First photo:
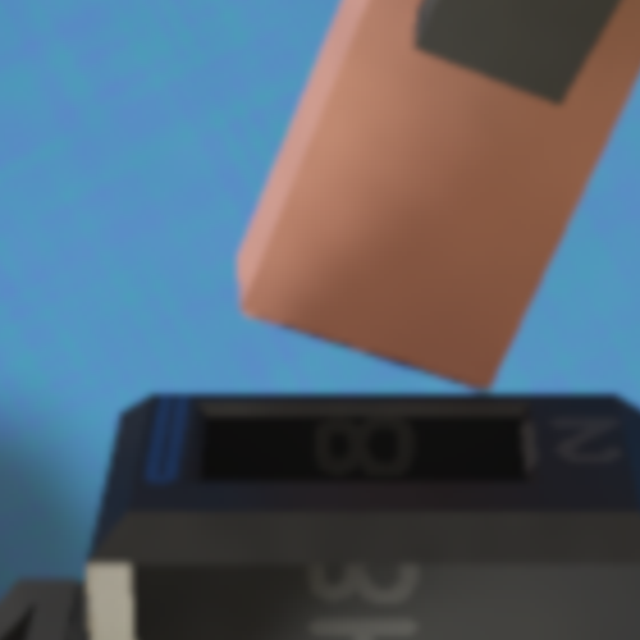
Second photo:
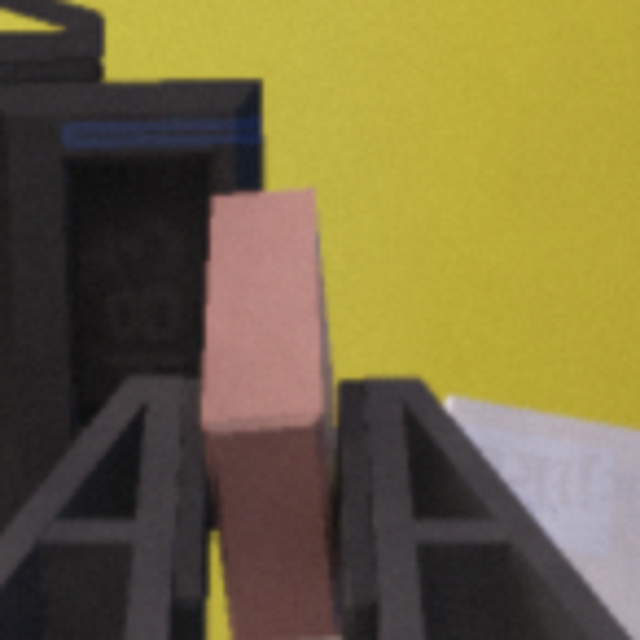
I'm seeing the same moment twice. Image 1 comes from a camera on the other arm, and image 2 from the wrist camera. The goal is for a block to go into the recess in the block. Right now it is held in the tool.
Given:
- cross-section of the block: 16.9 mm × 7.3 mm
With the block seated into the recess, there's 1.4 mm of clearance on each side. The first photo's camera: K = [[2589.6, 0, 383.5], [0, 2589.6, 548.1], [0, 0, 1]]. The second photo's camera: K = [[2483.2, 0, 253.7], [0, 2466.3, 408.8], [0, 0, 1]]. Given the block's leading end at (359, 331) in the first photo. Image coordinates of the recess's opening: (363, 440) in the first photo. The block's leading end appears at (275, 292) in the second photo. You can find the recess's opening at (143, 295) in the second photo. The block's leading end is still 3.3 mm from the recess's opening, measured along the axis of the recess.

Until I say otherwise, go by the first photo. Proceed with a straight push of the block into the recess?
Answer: Not yet. Tilt the block's back end 22° left and 4° farther from the camera, pivoting on its tip. Roll it 5° clockwise, as seen from its back end. Move the block 9.6 mm closer to the camera. Then push it straight in.
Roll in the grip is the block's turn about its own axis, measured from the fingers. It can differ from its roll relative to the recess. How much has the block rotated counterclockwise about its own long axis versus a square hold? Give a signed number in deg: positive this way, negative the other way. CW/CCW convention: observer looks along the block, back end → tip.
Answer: 6
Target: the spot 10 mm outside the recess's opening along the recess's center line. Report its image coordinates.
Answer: (362, 288)
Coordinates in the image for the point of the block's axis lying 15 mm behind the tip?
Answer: (450, 126)
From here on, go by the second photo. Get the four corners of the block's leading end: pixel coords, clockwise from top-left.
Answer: (221, 199), (306, 192), (326, 381), (244, 388)
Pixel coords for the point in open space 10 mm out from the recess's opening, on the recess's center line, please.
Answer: (143, 308)
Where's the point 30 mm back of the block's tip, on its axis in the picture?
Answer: (275, 511)
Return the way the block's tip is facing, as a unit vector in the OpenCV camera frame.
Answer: [0.01, -0.50, 0.87]
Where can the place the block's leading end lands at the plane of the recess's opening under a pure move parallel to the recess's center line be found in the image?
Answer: (272, 288)
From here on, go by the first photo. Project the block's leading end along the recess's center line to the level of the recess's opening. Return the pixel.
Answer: (360, 378)
